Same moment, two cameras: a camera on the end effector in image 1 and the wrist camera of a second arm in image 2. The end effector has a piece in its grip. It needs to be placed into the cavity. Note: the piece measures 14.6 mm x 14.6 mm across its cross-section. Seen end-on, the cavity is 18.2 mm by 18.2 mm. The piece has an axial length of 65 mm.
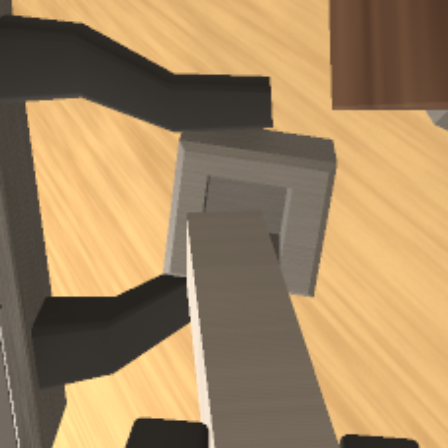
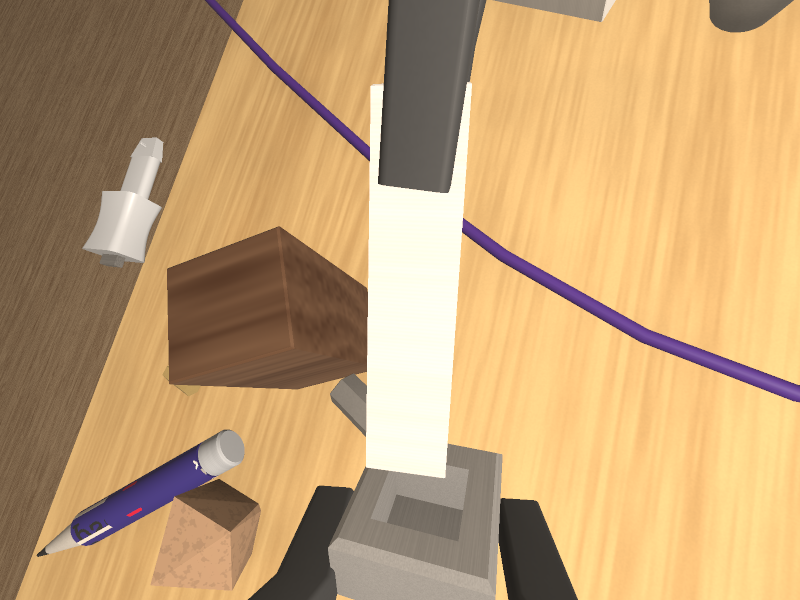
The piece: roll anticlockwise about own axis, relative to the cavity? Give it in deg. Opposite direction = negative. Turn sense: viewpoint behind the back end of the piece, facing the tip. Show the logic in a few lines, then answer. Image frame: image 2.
Across its tip, its midline runs from [374, 445] to [446, 455]
Matched to the cavity, that would run from [375, 443] to [446, 457]
So it's rolled about 7° anticlockwise
Answer: 7
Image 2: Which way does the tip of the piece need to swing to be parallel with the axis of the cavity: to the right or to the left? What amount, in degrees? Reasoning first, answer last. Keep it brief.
Tip at [410, 450]
30 mm back along its center line: [416, 304]
If it were straight, that would be at [409, 314]
The difference has a component of 6.8 px to the right
At about 5.7 px/mm, that's 6.8 / 5.7 = 1.2 mm
Its back end leans asin(1.2 / 30) = 2° that way, so its tip points to the left
Answer: right, 2 deg
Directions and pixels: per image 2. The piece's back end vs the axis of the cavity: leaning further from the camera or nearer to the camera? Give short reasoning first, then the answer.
Tip at [410, 450]
30 mm back along its center line: [416, 304]
If it were straight, that would be at [409, 314]
The difference has a component of 12.3 px further from the camera
At about 2.36 px/mm, that's 12.3 / 2.36 = 5.2 mm
Its back end leans asin(5.2 / 30) = 10° that way, so its tip points nearer to the camera
Answer: further
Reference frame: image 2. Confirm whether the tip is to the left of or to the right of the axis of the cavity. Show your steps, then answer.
Tip at [410, 450], cavity at [423, 492]
Gap along the axis ≈ 15.2 mm
Pushed straight in, it lands at [410, 504]
Its miss has a component of 12.6 px to the left
Scale that way ≈ 4.57 px/mm
Offset = 12.6 / 4.57 = 2.8 mm
Answer: left
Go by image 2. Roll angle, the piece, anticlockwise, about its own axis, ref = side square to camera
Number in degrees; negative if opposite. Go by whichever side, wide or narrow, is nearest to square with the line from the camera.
-6
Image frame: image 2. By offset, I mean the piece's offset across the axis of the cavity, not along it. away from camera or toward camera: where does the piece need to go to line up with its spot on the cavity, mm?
away from camera, 3.1 mm
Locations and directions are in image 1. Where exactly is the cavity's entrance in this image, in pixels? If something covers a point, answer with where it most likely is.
[244, 220]
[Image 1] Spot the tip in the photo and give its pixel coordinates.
[223, 244]
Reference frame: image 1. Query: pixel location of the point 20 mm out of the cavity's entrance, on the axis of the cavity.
[239, 268]
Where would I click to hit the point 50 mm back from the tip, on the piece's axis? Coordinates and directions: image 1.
[262, 436]
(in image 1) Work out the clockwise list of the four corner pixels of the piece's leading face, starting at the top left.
[186, 211], [261, 209], [259, 275], [186, 279]
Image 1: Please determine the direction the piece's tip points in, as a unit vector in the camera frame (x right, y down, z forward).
[-0.09, -0.26, 0.96]
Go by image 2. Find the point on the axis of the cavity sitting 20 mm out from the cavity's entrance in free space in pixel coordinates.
[423, 421]
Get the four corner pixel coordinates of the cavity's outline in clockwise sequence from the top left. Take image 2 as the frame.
[395, 454], [468, 469], [458, 541], [370, 518]
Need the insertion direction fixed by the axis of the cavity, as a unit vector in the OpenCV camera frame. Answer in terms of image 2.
[0.02, 0.92, 0.39]
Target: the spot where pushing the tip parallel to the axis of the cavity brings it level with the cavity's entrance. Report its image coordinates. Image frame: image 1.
[228, 209]
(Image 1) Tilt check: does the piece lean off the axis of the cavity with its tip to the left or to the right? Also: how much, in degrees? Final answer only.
left, 10 deg
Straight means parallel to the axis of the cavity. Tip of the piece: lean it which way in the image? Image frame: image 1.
Right
